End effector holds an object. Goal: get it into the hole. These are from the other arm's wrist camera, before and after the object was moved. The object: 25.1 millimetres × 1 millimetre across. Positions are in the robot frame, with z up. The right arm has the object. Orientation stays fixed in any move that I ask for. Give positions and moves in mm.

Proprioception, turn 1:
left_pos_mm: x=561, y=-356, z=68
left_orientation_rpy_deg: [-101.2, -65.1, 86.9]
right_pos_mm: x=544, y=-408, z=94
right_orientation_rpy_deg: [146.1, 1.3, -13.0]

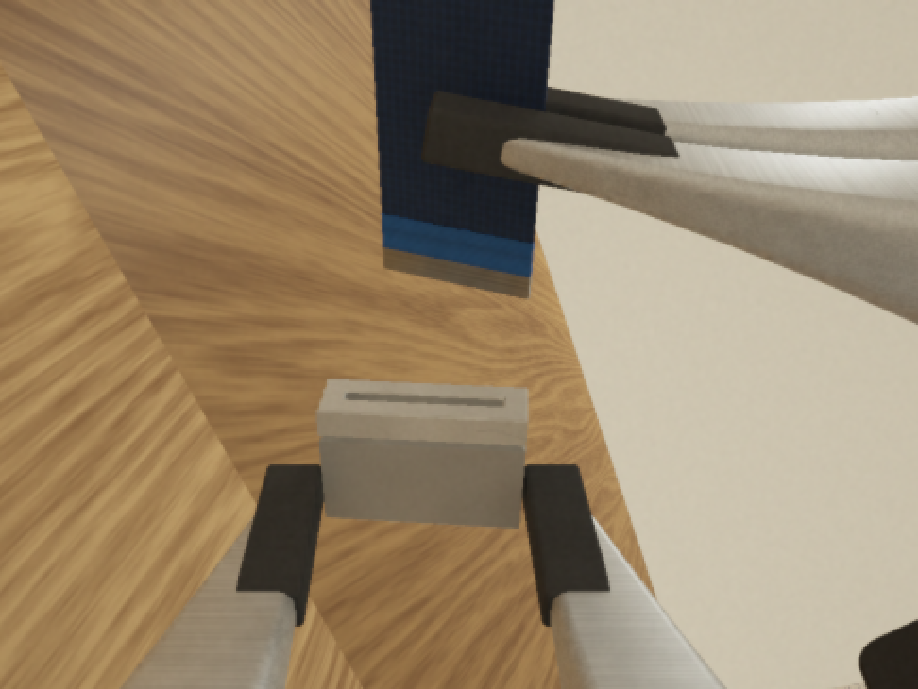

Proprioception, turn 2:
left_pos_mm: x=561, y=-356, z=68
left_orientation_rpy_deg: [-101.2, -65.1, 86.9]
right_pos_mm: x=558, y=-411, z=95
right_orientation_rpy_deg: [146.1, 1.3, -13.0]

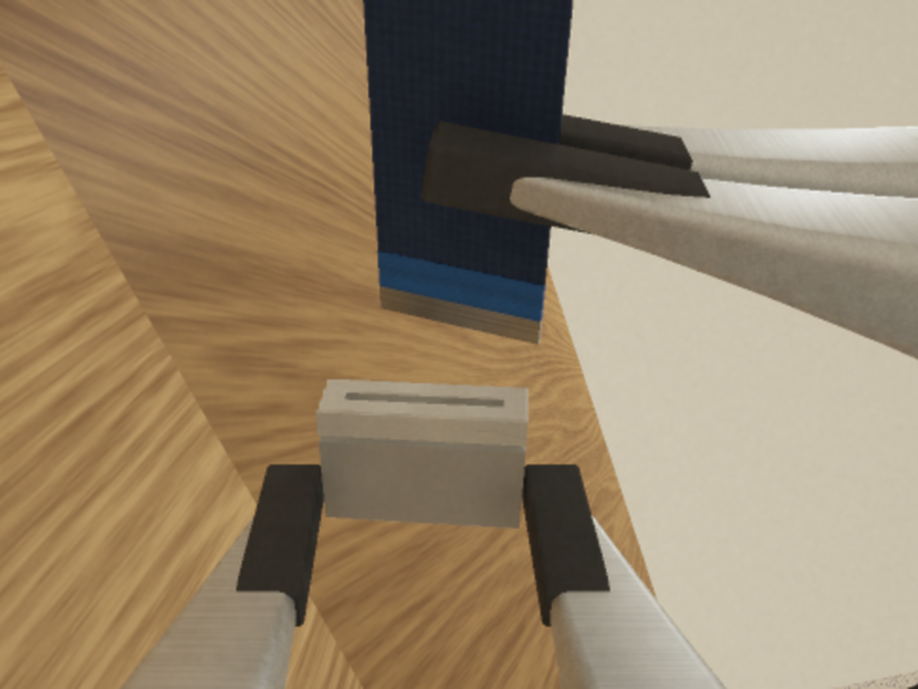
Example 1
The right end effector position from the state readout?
x=558, y=-411, z=95
